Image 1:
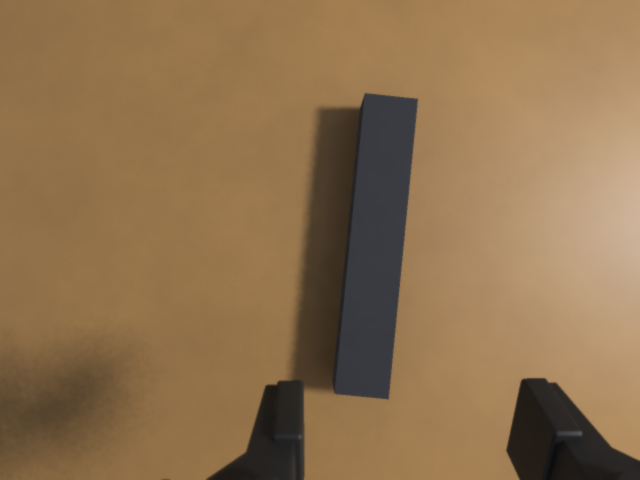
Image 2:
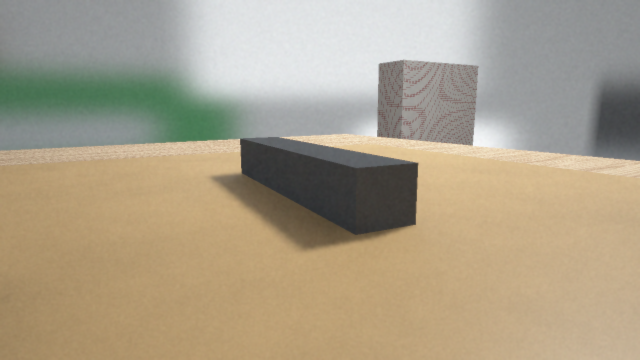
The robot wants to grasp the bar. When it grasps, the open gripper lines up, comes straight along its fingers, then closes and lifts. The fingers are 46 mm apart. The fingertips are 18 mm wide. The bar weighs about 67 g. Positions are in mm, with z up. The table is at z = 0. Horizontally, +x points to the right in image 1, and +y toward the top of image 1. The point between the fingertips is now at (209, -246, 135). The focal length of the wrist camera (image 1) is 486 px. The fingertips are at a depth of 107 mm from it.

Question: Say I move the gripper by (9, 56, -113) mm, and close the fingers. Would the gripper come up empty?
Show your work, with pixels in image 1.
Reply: Open fingertips: (328, 210) and (429, 209)
Their height above the table: 22 mm
Way in: clear.
The fingers overlap it by 4 mm from their tips.
Width at the pads: 25 mm
Once gripped, the pads press on it about 10° from head-on.
Weight: about 67 g
Center of mass: (373, 245)
The pads can hold that.
Answer: No.

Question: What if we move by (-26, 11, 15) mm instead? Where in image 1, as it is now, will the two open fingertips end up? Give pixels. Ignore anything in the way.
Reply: (165, 386) and (409, 384)

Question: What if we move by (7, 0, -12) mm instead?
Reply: (333, 400) and (520, 398)

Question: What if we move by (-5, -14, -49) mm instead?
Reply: (291, 410) and (434, 409)

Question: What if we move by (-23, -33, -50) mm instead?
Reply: (234, 470) and (378, 468)

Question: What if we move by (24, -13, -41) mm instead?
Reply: (383, 413) and (533, 412)

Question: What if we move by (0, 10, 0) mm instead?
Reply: (304, 370) and (511, 368)

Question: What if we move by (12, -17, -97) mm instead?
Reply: (335, 379) and (444, 378)

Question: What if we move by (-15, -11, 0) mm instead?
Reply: (233, 468) and (443, 466)
